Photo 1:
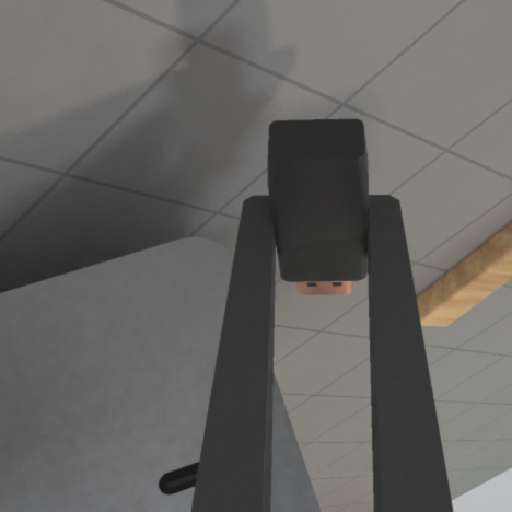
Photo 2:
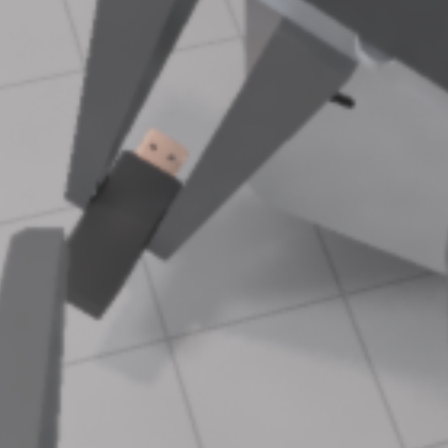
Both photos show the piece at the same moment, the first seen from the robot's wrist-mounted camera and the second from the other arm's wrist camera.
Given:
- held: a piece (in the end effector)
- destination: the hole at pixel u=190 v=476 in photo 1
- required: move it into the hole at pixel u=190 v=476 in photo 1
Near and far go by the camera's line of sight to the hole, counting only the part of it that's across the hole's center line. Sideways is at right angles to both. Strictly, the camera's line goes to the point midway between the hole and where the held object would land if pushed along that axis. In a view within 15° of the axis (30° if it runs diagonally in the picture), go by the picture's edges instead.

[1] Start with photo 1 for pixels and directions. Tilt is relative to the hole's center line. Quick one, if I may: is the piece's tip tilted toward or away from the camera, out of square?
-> Toward
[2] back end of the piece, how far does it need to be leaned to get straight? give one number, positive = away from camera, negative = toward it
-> -4°
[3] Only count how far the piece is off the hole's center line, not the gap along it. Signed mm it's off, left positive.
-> -23.5 mm
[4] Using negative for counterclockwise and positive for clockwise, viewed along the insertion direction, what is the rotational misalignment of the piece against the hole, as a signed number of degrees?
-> +19°
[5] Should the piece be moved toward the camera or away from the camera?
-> toward the camera
